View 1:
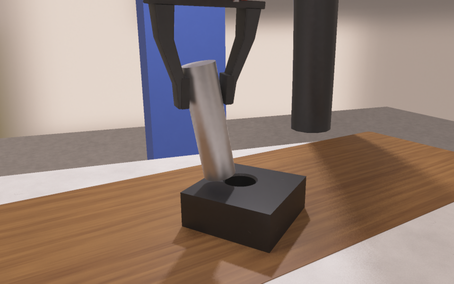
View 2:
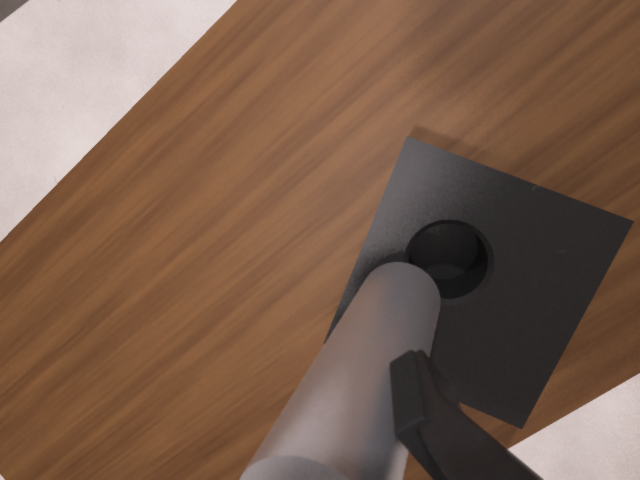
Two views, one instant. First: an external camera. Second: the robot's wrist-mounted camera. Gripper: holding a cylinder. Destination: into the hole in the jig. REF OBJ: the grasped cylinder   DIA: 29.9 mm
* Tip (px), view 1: (219, 173)
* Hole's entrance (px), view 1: (240, 179)
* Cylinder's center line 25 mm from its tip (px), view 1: (214, 149)
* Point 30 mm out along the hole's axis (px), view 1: (240, 150)
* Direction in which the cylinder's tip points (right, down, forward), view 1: [0.17, 0.92, 0.35]
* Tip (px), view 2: (400, 299)
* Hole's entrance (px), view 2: (448, 263)
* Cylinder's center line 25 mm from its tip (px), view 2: (387, 329)
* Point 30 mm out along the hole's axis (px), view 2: (454, 283)
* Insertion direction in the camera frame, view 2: [0.18, -0.18, 0.97]
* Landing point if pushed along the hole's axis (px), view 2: (400, 291)
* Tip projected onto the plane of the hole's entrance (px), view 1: (219, 183)

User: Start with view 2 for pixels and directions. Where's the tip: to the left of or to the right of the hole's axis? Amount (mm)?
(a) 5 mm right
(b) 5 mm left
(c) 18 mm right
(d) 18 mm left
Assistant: d

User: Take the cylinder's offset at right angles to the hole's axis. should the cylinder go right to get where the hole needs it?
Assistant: yes

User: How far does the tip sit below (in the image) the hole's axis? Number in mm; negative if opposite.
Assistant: 12

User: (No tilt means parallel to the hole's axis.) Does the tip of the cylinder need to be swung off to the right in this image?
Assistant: No.

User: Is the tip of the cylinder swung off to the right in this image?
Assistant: Yes.

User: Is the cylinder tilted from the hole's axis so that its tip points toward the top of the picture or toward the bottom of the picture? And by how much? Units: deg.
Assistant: 7° up

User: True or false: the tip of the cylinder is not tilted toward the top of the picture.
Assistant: False

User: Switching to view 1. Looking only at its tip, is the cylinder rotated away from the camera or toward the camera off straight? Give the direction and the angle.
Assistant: Away from the camera, 6°

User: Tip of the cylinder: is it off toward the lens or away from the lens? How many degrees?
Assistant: Away from the lens, 6°
